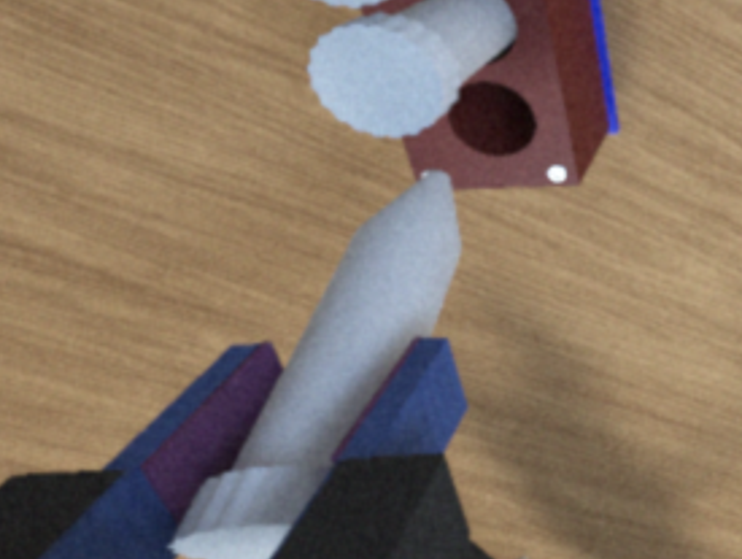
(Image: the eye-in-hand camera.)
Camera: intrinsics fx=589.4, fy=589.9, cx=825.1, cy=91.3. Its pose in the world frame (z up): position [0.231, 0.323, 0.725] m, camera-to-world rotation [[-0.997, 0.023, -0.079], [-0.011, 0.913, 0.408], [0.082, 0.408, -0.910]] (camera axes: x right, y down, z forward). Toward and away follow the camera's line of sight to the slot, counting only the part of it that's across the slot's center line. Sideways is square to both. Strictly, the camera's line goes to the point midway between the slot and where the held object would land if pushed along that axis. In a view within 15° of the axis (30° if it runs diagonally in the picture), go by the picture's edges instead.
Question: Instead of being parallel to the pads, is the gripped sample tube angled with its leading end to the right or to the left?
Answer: left
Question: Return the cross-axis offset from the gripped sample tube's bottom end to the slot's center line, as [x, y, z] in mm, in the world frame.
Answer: [-0.9, -1.2, 0.0]
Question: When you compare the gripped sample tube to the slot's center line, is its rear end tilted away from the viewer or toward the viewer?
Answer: away
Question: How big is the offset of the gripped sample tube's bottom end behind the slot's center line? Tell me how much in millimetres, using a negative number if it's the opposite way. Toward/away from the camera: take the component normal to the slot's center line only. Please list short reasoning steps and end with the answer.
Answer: Leading end at (438, 177), slot at (492, 119)
Gap along the axis ≈ 30.0 mm
Pushed straight in, it lands at (490, 123)
Its miss has a component of 4.5 px away from the viewer
Scale that way ≈ 2.93 px/mm
Offset = 4.5 / 2.93 = 1.5 mm
=> +1.5
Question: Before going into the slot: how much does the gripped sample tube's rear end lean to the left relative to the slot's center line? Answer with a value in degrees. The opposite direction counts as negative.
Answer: -16
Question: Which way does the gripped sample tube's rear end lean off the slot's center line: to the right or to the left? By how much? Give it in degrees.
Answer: right, 16°
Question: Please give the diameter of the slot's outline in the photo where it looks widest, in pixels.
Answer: 92 px
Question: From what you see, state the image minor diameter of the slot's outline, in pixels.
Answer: 71 px
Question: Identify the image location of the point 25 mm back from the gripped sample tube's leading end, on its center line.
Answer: (399, 267)
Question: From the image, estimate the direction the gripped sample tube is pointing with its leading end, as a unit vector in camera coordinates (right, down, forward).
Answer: [-0.12, -0.69, 0.71]
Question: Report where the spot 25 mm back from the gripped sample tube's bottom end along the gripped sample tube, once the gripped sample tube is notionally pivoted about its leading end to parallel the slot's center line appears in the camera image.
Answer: (378, 240)
